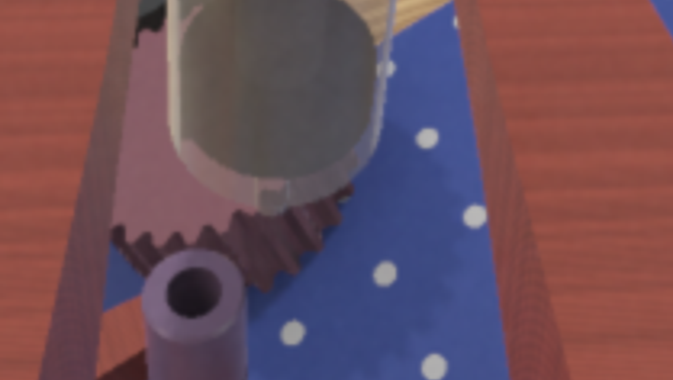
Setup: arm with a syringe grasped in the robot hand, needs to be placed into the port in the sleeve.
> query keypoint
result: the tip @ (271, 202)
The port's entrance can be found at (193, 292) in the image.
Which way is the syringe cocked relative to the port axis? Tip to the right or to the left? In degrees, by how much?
2 degrees left
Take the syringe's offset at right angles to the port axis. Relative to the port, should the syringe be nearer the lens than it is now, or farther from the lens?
Nearer
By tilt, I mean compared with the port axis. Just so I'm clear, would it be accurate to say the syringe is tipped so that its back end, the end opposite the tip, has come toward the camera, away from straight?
Yes
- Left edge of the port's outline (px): (165, 294)
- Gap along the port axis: 7 mm
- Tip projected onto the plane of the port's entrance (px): (271, 243)
